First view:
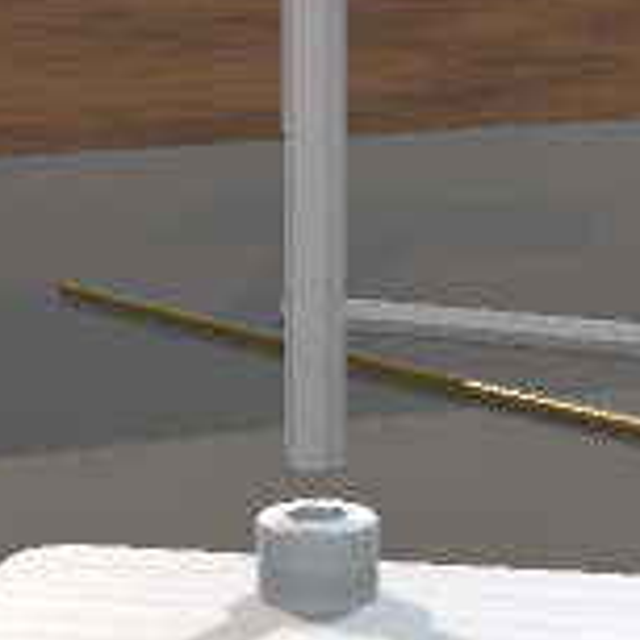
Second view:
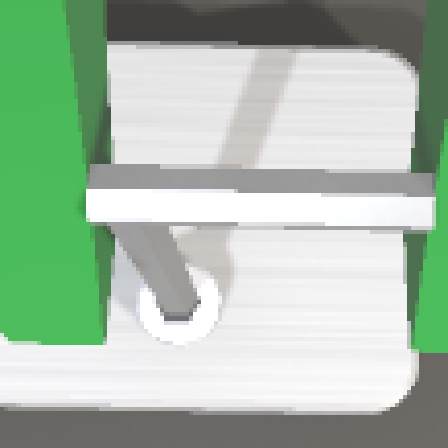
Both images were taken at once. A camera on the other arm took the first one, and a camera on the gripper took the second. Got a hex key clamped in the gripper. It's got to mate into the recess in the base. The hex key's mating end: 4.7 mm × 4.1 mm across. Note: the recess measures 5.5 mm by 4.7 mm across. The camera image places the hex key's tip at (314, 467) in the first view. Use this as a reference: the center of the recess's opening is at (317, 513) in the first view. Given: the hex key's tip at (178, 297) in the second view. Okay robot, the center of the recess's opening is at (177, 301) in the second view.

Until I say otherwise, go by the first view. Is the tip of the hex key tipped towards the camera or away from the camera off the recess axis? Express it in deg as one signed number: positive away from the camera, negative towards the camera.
0
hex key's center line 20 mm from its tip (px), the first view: (314, 208)
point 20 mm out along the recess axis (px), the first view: (316, 256)
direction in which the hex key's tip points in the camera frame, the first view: [0.00, 0.96, 0.28]
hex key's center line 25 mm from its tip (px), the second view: (161, 267)
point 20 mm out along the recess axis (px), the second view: (166, 278)
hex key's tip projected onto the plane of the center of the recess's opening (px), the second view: (180, 300)
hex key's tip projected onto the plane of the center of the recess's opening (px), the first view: (314, 513)
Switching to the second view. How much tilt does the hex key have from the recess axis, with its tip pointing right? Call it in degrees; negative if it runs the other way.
0
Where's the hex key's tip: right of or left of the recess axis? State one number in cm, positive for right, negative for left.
0.02
